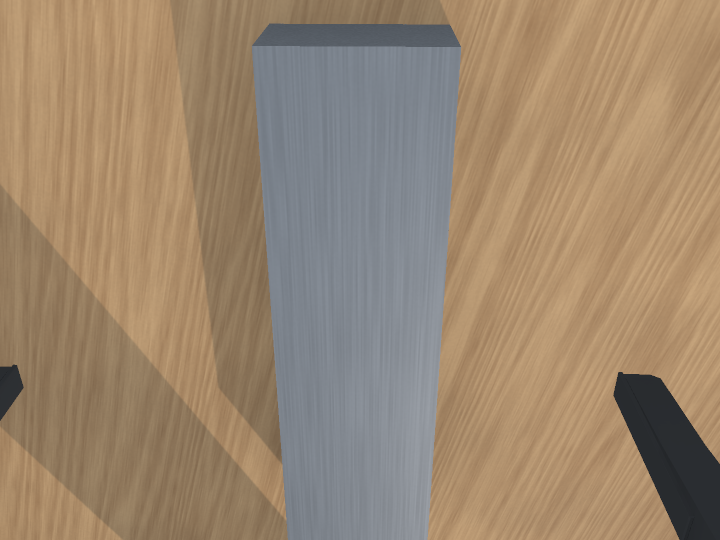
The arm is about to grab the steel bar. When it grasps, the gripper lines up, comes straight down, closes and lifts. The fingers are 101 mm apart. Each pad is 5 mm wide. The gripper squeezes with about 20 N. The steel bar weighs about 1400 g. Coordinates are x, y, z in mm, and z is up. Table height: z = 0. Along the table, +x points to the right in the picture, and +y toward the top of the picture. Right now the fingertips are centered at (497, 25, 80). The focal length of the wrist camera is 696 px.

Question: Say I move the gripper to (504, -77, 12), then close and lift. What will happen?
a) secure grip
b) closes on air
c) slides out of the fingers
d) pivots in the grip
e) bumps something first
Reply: d

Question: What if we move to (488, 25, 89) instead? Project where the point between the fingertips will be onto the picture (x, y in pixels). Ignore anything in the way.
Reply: (257, 414)

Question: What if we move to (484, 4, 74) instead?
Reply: (253, 446)

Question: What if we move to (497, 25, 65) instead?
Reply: (321, 330)

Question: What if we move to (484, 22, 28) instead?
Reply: (279, 251)

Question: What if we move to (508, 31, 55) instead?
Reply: (380, 277)

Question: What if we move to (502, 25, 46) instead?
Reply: (352, 280)

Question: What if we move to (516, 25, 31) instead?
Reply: (417, 247)
